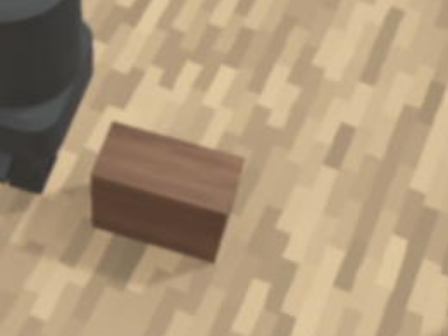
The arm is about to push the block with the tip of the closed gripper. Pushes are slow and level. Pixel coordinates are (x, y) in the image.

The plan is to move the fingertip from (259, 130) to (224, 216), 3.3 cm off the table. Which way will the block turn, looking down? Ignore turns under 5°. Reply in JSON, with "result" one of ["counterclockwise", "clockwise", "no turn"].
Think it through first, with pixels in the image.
In the image, it goes mostly down.
The center of mass is at (164, 194). Projected to the push's height, it's at (165, 190).
The push's line passes right of the center of mass.
Pushing down, right of the center of mass, turns it clockwise.
Answer: {"result": "clockwise"}
